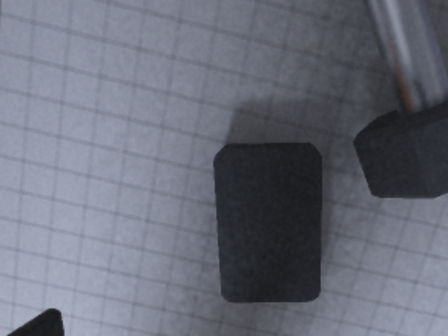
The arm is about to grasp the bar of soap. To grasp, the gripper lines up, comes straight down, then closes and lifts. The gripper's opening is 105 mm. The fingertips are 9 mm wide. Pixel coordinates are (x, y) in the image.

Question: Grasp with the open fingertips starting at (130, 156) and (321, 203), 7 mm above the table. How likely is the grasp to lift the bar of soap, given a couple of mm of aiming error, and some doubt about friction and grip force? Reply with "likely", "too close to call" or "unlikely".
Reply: too close to call
